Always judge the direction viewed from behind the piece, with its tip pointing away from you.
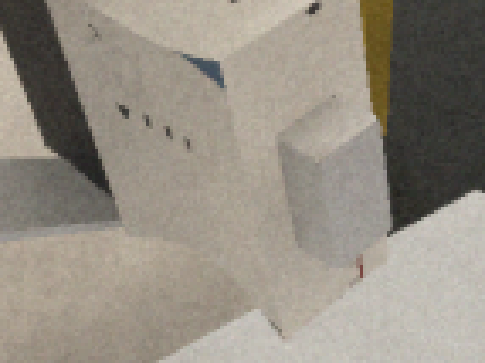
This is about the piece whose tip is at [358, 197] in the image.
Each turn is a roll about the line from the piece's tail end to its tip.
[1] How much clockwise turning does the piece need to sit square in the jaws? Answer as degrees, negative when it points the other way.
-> -9
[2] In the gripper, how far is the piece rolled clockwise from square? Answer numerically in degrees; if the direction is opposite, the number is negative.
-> 9
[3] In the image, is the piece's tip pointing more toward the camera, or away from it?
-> Toward
